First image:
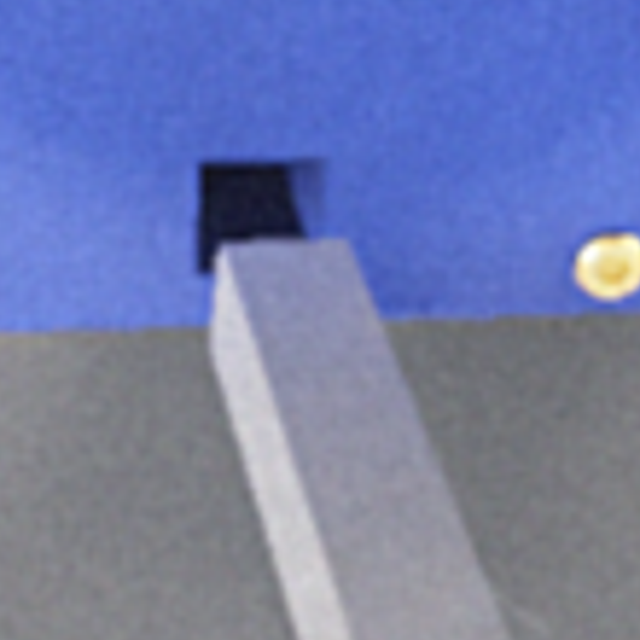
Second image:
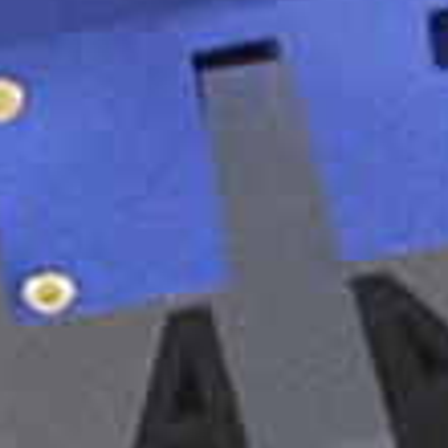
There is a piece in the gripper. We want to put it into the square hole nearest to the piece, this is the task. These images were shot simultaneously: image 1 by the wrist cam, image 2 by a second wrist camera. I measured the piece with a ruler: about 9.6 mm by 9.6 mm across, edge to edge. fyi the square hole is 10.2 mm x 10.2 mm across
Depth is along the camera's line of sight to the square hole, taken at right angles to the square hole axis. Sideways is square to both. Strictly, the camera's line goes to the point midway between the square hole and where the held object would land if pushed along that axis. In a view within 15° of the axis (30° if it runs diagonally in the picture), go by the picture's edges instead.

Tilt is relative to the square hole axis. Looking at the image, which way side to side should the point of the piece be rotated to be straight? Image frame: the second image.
Left
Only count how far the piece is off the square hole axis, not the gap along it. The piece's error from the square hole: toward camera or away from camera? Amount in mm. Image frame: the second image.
Toward camera, 1.8 mm.
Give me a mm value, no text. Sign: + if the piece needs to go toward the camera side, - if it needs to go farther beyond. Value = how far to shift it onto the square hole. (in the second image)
-1.8
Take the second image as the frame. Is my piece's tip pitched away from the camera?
Yes.
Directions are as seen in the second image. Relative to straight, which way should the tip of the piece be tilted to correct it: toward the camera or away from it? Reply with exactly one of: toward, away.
toward
